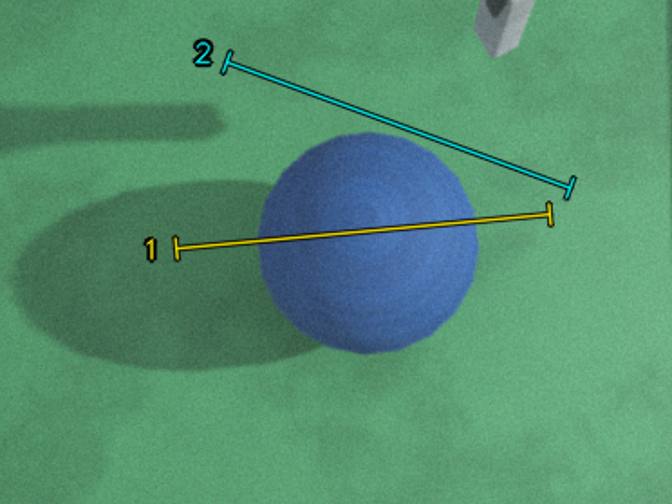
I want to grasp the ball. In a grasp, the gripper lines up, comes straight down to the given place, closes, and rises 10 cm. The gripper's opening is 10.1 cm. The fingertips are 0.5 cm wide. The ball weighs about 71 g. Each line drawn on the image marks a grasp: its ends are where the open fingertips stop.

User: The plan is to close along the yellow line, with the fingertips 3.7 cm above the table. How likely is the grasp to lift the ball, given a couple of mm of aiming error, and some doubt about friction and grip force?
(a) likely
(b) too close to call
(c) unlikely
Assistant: a
